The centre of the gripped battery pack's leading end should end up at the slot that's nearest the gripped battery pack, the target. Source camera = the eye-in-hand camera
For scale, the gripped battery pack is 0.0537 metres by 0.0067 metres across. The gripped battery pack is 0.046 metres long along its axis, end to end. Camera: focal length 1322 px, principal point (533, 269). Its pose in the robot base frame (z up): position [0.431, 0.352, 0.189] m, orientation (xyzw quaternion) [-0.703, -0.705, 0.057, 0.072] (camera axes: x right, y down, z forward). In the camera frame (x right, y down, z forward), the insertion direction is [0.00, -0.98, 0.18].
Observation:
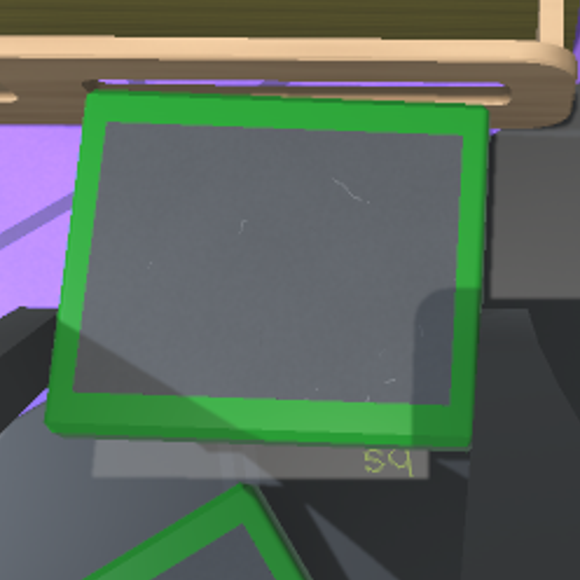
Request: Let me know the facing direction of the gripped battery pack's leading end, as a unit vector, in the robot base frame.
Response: [-1.00, 0.03, -0.09]
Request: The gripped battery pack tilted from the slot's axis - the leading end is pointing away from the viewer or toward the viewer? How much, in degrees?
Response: 5° away
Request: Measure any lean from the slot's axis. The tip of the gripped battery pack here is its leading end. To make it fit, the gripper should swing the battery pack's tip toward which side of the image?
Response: Left
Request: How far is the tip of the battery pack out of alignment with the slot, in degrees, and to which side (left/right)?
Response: 3 degrees, right
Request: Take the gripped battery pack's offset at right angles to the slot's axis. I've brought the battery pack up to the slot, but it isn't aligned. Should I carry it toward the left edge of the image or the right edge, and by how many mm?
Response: The right edge, 1 mm
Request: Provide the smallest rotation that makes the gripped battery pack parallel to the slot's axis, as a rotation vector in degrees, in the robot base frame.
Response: [0, 5, 2]
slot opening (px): (299, 93)
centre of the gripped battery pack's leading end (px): (292, 103)
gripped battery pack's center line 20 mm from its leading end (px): (279, 244)
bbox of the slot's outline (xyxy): [76, 79, 510, 105]
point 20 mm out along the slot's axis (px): (294, 238)
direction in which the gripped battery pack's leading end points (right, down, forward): [0.03, -0.96, 0.27]
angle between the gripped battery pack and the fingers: 61°
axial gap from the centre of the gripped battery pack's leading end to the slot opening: 1 mm
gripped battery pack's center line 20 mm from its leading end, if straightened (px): (286, 247)
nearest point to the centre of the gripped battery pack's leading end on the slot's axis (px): (299, 101)
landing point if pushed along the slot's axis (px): (292, 94)
